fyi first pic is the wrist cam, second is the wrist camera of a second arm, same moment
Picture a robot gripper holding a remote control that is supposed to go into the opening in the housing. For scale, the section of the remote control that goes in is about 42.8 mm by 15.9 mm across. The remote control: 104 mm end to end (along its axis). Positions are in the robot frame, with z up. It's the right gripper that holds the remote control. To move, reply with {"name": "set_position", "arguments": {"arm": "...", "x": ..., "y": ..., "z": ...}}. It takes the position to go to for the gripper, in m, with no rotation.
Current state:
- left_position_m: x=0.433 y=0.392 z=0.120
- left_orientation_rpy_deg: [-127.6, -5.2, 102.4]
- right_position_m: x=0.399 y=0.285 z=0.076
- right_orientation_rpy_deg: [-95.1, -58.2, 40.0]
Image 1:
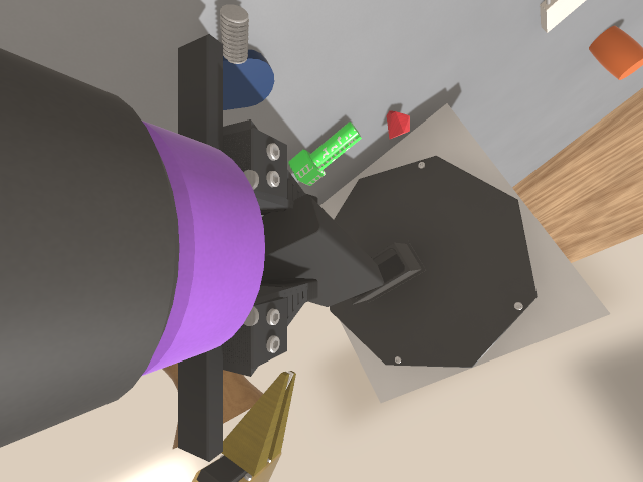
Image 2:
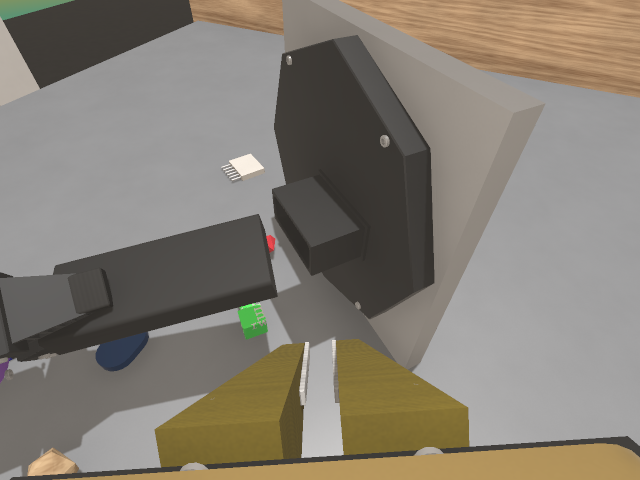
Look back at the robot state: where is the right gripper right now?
x=0.399 y=0.285 z=0.076
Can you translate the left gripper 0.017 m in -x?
{"name": "set_position", "arguments": {"arm": "left", "x": 0.416, "y": 0.392, "z": 0.120}}
